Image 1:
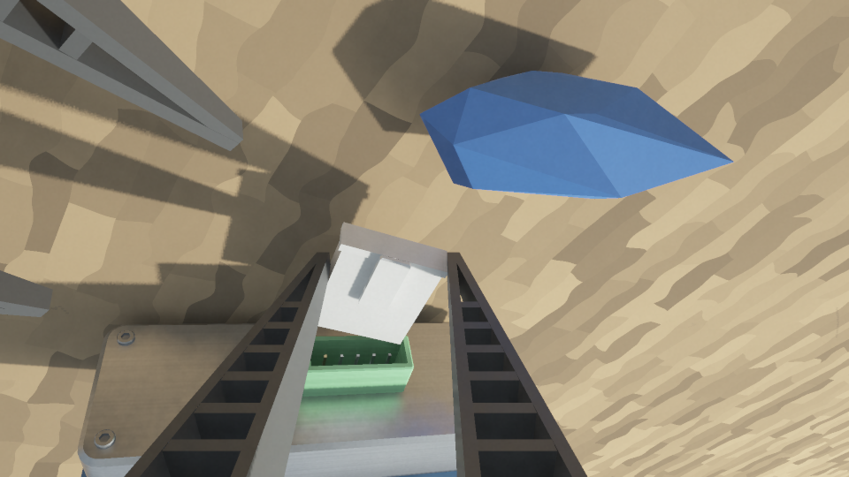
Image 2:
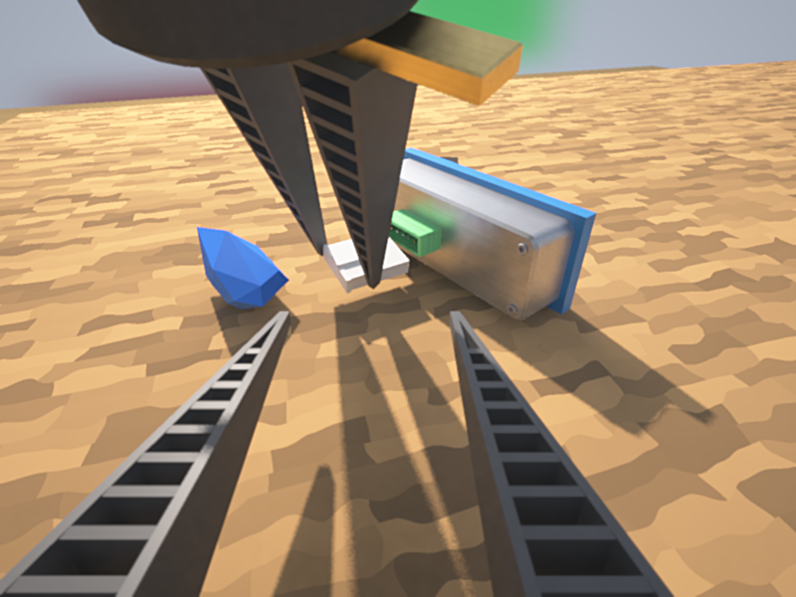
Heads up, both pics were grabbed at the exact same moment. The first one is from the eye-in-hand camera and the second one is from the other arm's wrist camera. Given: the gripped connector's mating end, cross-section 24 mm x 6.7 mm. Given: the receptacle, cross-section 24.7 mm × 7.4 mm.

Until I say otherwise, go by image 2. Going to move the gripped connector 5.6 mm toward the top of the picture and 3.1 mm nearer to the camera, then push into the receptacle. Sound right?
Not yet. Swing the gripped connector's back end 4° toward the bottom of the picture and 7° nearer to the camera, pivoting on its leading end. Turn it 10° anticlockwise, as seen from its back end. Then make that move, and slide it straight in.
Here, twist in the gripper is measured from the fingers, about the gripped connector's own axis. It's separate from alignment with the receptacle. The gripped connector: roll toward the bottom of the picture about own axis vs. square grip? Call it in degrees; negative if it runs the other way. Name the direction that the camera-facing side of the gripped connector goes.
-2
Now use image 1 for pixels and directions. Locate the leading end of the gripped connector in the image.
[356, 324]
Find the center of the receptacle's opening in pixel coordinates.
[359, 352]
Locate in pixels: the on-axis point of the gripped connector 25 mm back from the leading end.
[389, 261]
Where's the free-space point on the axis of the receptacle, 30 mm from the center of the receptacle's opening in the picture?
[381, 276]
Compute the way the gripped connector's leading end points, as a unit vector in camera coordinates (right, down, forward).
[-0.38, 0.69, 0.62]
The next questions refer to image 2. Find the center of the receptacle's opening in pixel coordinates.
[400, 235]
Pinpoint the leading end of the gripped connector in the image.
[395, 250]
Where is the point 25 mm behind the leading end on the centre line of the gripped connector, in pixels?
[345, 265]
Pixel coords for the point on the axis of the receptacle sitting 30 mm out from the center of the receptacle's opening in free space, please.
[342, 257]
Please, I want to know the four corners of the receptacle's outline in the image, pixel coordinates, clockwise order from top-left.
[383, 219], [417, 238], [417, 253], [384, 233]
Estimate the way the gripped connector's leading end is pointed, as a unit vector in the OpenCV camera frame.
[0.87, -0.30, 0.38]
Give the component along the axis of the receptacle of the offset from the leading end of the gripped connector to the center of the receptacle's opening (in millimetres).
3.0 mm
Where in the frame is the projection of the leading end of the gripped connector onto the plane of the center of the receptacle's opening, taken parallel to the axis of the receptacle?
[401, 248]
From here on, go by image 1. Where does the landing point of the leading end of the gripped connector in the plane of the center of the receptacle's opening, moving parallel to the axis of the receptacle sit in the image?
[354, 331]
